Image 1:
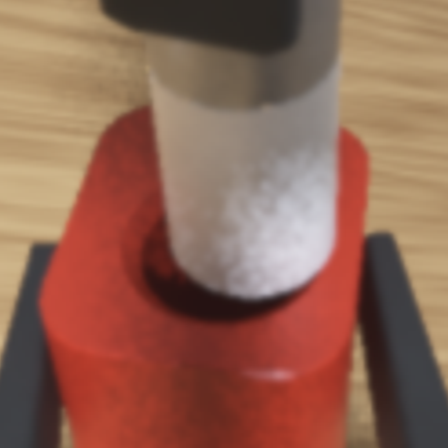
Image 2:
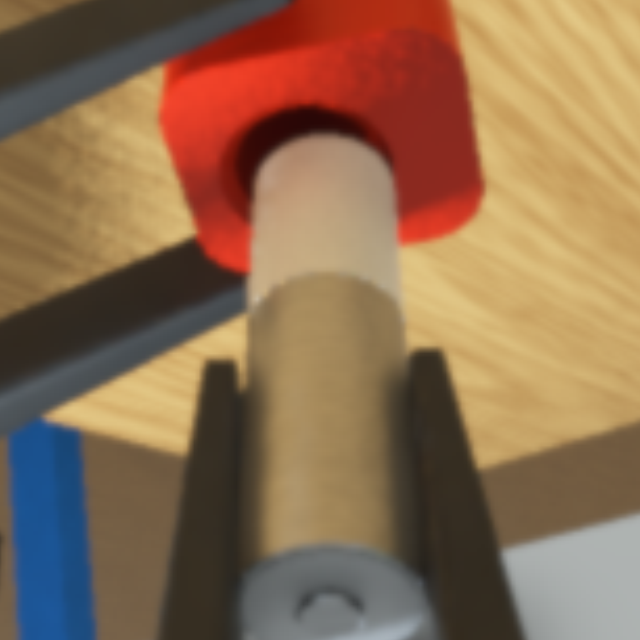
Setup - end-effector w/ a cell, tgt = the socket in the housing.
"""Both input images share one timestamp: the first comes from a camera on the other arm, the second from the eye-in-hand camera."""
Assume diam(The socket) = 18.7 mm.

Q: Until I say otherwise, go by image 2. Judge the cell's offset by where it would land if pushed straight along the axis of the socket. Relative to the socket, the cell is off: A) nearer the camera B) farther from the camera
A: B
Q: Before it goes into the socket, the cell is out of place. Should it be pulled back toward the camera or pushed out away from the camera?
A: Pulled back
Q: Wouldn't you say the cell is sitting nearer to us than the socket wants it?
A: No
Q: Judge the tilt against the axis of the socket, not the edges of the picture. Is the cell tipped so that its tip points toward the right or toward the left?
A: Its tip points toward the right.
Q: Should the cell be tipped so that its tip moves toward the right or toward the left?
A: Its tip should move toward the left.
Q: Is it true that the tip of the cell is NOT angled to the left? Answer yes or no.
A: yes
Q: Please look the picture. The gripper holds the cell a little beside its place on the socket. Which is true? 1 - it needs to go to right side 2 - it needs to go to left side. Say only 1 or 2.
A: 2
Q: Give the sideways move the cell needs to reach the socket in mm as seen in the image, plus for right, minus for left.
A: -2 mm
